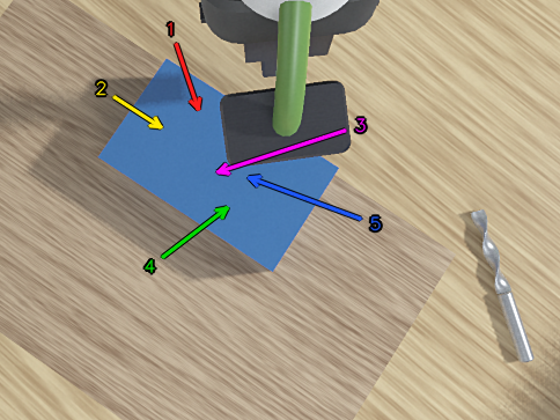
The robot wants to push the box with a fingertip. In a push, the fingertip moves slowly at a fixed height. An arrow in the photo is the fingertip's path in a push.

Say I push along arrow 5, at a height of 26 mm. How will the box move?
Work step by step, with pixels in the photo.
The push goes from (360, 218) to (249, 177).
In the photo, it goes mostly left.
The center of mass is at (220, 167).
The push's line passes through the center of mass.
Pushing left, through the center of mass, slides it with almost no turn.
Answer: It slides along with almost no turn.
